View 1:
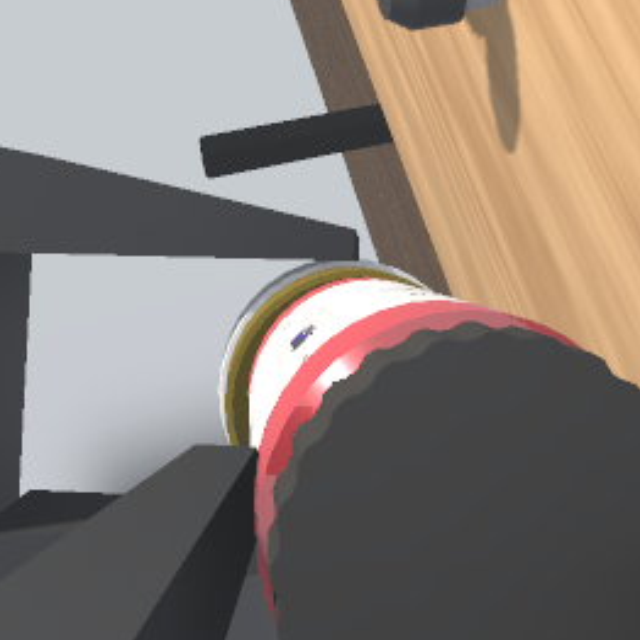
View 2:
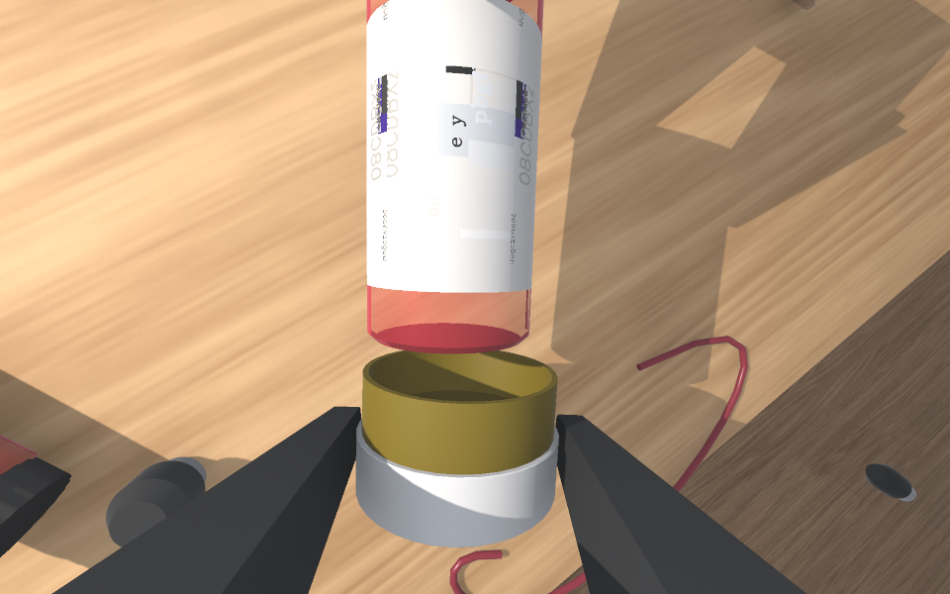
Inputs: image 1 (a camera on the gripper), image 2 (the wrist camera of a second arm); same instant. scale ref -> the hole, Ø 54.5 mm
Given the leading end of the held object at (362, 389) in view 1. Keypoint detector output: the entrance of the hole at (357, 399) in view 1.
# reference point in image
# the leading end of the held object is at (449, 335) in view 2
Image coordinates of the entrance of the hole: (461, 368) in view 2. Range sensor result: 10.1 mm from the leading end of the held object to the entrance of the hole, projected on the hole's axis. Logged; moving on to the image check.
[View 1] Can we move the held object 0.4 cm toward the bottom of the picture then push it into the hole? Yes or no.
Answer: Yes. It's already straight, so go ahead.
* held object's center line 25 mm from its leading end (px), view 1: (378, 408)
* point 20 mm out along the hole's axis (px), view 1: (369, 417)
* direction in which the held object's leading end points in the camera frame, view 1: [-0.24, 0.05, 0.97]
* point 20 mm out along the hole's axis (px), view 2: (464, 303)
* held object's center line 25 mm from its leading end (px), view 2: (450, 251)
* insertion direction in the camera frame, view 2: [-0.05, 0.99, 0.10]
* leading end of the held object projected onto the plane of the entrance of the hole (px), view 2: (447, 368)
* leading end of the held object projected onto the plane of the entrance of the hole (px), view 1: (356, 381)
